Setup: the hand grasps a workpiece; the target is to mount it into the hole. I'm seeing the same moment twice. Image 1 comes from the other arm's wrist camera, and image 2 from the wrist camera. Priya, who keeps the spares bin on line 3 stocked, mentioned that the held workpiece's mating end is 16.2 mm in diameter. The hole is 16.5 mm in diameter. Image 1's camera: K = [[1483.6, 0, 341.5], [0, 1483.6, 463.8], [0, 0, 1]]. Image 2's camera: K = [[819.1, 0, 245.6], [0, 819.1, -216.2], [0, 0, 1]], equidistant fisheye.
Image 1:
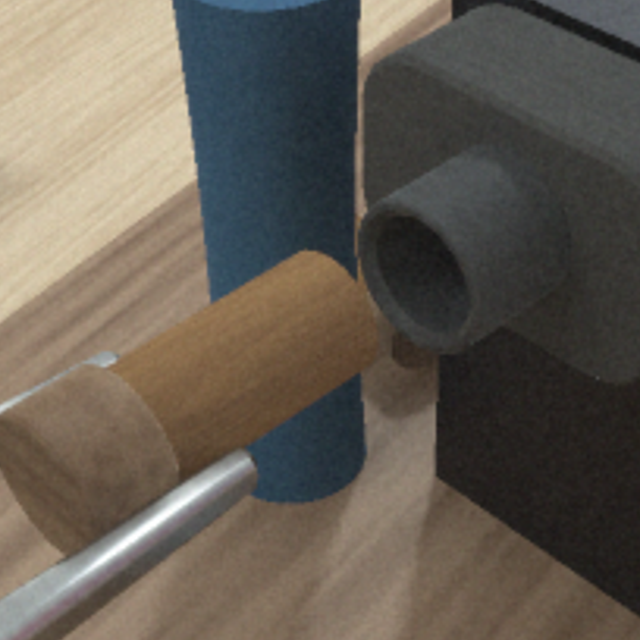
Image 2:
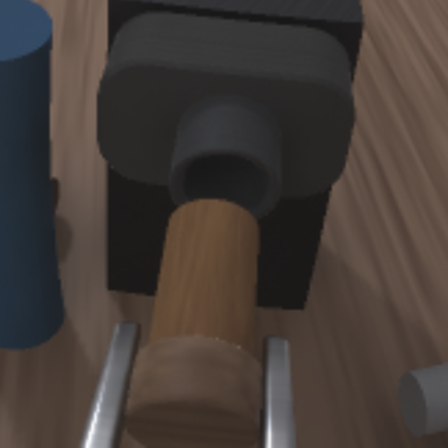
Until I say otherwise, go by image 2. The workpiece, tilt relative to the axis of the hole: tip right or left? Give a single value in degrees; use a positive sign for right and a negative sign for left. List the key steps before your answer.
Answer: Tip at (213, 230)
30 mm back along its center line: (198, 362)
If it were straight, that would be at (198, 362)
The difference has a component of 0.0 px left
At about 6.67 px/mm, that's 0.0 / 6.67 = 0.0 mm
Its tail end leans asin(0.0 / 30) = 0° that way
Answer: 0

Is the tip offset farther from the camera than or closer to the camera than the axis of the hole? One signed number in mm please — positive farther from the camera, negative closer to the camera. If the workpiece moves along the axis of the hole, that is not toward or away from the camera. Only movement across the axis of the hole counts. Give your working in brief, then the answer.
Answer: Image 2: tip at (213, 230), hole at (224, 190)
Image 1: tip at (331, 310), hole at (415, 280)
Let g be the gap along the axis, d the offset away from image 2's camera, and s the offset to the right in image 2
s ≈ -1.2 mm
In image 2 it looks 7.7 mm out along the axis: 0.69 g + 0.73 d = 7.7
In image 1 it looks -2.3 mm across the axis (down is positive): 0.66 d + 0.75 s = -2.3
Solving: g = 13.4 mm, d = -2.1 mm
Answer: -2.1
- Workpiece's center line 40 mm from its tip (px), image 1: (65, 476)
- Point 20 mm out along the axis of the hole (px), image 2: (216, 264)
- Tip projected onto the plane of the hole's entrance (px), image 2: (218, 181)
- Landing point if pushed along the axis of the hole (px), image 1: (408, 262)

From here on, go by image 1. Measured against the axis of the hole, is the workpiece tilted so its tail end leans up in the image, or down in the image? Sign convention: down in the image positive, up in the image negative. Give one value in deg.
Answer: 0
